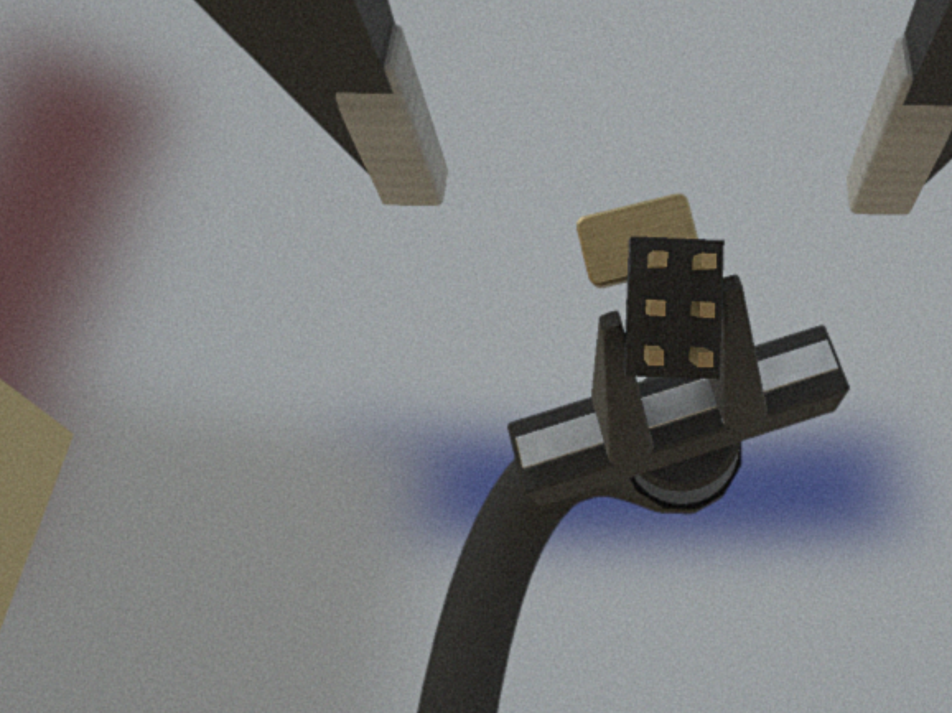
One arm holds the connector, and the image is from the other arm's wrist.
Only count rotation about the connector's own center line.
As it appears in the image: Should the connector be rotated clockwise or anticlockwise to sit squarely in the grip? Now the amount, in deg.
Anticlockwise, 19 degrees
